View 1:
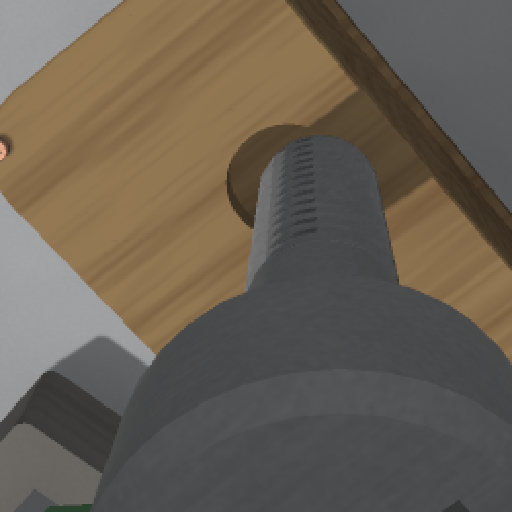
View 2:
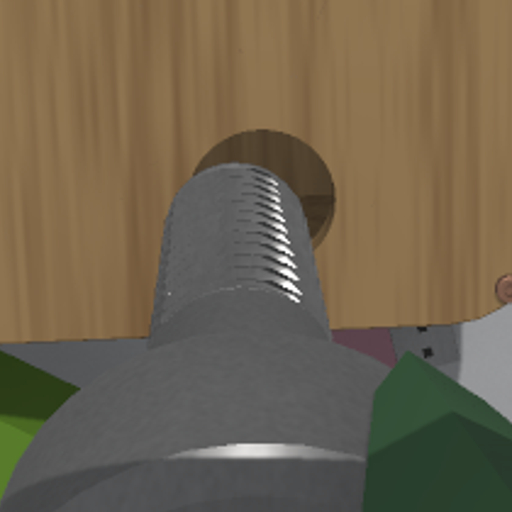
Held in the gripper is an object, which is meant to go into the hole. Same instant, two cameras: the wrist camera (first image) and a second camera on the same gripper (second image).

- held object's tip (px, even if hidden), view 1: (319, 189)
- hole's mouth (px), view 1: (289, 183)
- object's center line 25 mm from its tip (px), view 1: (321, 257)
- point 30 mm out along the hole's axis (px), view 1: (278, 273)
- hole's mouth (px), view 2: (261, 202)
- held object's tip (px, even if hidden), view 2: (235, 227)
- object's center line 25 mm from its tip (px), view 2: (238, 308)
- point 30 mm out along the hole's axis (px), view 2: (269, 287)
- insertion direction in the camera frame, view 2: [-0.04, -0.14, 0.99]
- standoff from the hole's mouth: 0.5 mm
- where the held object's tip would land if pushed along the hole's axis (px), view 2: (235, 226)
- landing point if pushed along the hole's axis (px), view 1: (319, 188)
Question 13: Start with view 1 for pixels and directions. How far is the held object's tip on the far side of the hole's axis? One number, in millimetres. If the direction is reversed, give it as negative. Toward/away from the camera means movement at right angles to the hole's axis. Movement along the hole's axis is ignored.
0.5
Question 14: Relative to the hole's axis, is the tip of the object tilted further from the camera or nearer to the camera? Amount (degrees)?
2 deg further
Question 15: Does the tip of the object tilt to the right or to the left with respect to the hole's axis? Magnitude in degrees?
1 deg left
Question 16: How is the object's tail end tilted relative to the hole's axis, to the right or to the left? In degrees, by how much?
1 deg right
